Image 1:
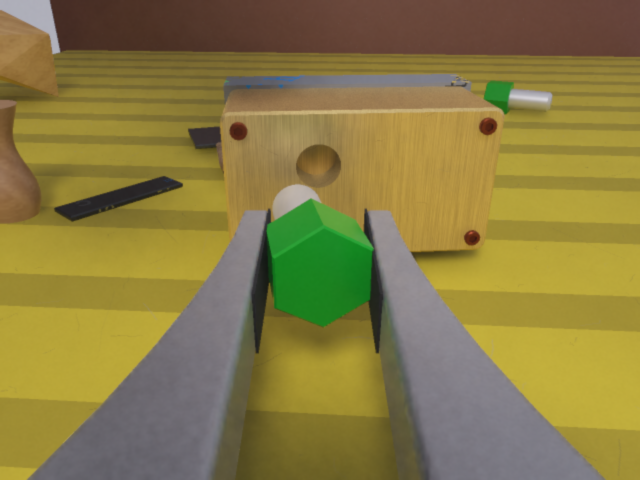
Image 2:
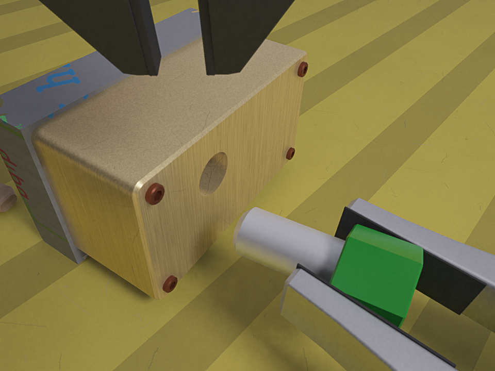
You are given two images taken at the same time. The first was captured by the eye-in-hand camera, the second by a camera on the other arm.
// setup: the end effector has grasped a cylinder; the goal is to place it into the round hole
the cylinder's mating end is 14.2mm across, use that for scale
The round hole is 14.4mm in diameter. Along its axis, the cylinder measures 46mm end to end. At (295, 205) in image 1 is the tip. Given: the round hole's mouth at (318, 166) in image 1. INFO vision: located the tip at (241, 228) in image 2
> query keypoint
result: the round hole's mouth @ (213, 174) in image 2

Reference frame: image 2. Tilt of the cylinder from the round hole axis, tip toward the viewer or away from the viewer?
toward
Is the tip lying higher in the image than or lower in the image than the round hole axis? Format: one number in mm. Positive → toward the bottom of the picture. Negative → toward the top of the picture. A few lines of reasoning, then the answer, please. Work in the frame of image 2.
Tip at (241, 228), round hole at (213, 174)
Gap along the axis ≈ 15.4 mm
Pushed straight in, it lands at (198, 205)
Its miss has a component of 35.0 px toward the bottom of the picture
Scale that way ≈ 3.35 px/mm
Offset = 35.0 / 3.35 = 10.4 mm
Answer: 10.4
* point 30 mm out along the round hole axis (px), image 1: (327, 202)
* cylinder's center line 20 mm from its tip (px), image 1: (305, 232)
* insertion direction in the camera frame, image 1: [-0.09, -0.44, 0.89]
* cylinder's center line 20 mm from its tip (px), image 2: (307, 254)
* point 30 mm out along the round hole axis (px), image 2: (303, 217)
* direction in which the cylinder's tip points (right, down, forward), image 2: [-0.89, -0.32, 0.34]
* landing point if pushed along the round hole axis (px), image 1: (293, 186)
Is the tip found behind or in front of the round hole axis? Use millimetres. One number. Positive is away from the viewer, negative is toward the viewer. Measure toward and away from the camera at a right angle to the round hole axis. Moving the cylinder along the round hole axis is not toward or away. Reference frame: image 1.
5.3
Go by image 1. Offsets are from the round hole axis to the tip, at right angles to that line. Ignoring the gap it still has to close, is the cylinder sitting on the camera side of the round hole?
No
